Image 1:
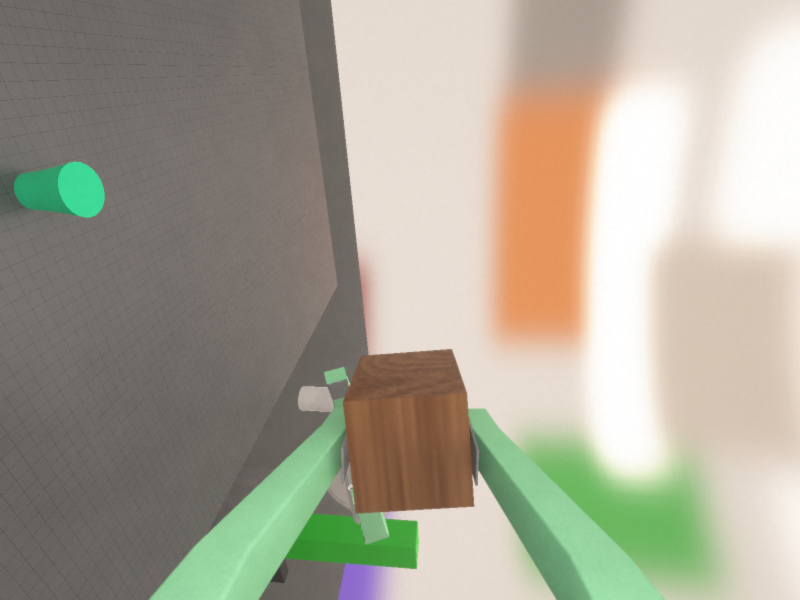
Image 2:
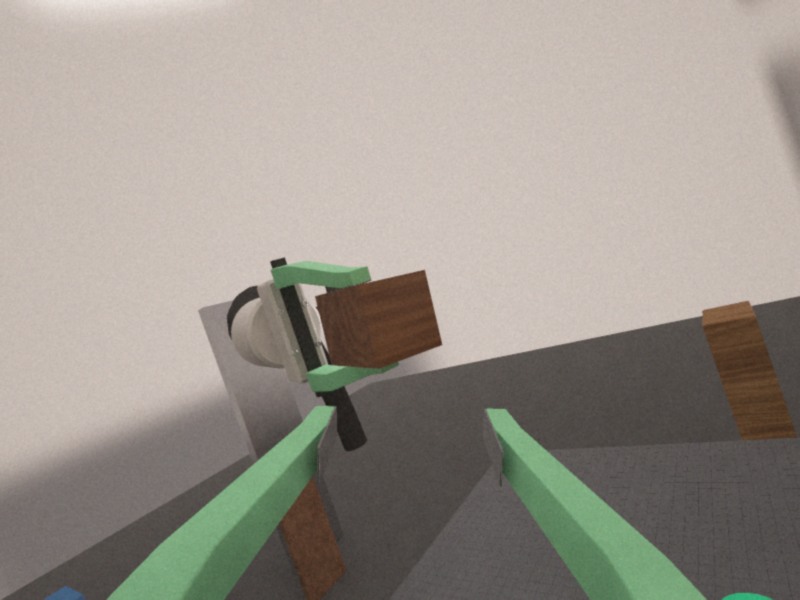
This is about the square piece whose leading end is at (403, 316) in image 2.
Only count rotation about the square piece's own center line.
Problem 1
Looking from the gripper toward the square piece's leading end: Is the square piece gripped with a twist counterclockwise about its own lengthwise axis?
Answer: yes
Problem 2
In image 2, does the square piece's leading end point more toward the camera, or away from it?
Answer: toward
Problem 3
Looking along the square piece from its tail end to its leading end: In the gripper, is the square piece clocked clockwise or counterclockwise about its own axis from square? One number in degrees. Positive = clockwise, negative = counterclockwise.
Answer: -5
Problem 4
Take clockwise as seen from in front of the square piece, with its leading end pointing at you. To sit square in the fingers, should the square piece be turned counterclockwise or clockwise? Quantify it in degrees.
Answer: 5° counterclockwise
